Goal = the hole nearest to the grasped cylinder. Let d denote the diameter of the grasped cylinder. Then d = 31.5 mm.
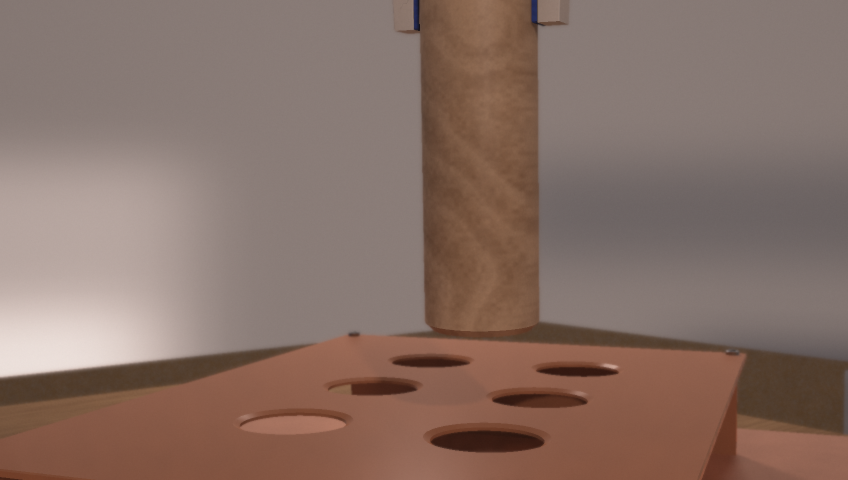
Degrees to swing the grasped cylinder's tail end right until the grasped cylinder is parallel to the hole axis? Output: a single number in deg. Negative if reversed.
1
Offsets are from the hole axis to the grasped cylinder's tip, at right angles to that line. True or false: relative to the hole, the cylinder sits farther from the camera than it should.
False
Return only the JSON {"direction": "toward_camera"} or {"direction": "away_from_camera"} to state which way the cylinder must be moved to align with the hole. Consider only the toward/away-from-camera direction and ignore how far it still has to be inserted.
{"direction": "away_from_camera"}
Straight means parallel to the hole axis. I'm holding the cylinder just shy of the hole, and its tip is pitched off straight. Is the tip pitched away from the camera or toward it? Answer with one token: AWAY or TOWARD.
AWAY
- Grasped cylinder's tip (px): (481, 327)
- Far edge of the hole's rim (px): (486, 424)
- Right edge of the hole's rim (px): (544, 437)
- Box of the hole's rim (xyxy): [430, 424, 544, 450]
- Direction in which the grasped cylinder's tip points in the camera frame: [0.02, 0.99, 0.11]
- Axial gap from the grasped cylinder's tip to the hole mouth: 3.2 cm
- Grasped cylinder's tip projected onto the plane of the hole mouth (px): (481, 441)
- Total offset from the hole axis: 0.6 cm
